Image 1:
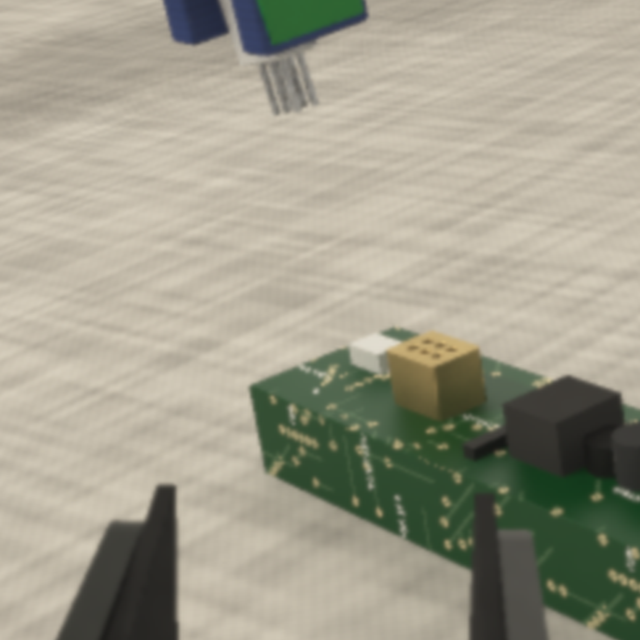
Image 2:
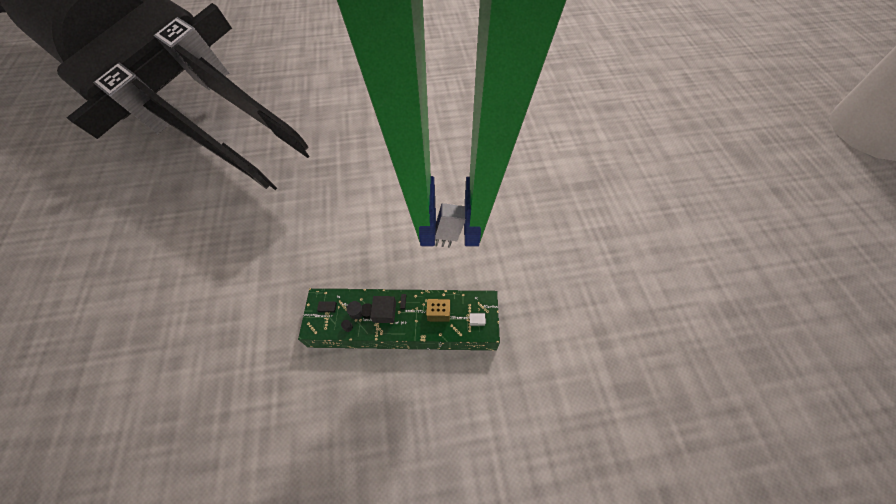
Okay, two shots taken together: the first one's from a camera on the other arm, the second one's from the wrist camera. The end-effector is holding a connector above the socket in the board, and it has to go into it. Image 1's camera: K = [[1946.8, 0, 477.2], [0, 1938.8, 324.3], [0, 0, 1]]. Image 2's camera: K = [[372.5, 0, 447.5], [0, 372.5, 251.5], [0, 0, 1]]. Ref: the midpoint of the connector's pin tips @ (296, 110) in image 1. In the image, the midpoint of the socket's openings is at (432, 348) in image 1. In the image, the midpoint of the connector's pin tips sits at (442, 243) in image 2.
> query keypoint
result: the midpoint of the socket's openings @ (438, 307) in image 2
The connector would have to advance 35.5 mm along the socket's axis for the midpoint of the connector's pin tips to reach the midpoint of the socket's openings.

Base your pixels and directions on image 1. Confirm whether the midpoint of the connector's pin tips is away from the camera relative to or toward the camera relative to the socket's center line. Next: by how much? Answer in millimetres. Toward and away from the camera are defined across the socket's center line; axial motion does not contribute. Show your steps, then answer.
Image 1: leading end at (296, 110), socket at (432, 348)
Image 2: leading end at (442, 243), socket at (438, 307)
Let g be the gap along the axis, d the offset away from image 1's camera, and s the offset to the right in image 1
s ≈ -12.0 mm
In image 1 it looks 31.1 mm out along the axis: 0.93 g + 0.36 d + 0.01 s = 31.1
In image 2 it looks 3.6 mm across the axis (right is positive): 0.78 d - 0.63 s = 3.6
Solving: g = 35.5 mm, d = -5.1 mm
Answer: Toward, 5.1 mm
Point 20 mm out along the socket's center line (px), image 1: (410, 203)
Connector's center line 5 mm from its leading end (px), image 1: (283, 70)
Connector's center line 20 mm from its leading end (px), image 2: (453, 212)
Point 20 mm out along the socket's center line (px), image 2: (436, 289)
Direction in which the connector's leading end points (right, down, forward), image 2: [-0.20, 0.51, 0.83]
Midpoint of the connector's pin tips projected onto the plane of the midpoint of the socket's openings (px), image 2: (443, 282)
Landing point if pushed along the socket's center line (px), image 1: (342, 377)
